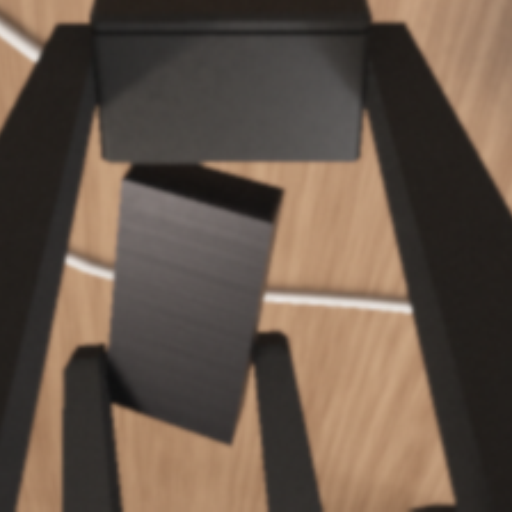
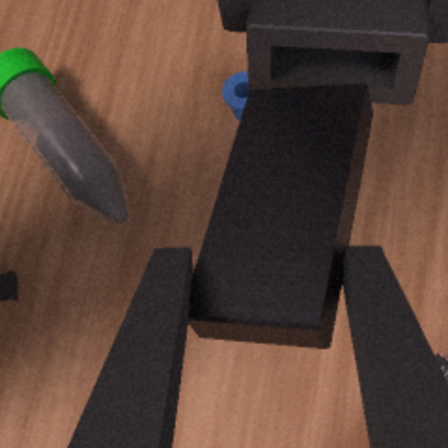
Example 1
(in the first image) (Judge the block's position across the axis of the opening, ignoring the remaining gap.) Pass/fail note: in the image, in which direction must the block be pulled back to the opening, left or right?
Right

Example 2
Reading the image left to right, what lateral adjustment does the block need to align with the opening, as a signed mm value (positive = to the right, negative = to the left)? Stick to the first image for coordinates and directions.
+4.1 mm

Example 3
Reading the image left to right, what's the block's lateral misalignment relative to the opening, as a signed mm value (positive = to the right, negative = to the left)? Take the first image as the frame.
-4.1 mm

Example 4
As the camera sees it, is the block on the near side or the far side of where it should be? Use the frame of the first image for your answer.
the near side

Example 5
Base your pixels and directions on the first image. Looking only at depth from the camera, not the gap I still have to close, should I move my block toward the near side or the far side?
Toward the far side.

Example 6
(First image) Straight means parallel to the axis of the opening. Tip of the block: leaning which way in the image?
Right

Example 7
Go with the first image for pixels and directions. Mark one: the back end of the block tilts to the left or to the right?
left

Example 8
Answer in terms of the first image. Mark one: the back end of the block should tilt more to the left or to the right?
right
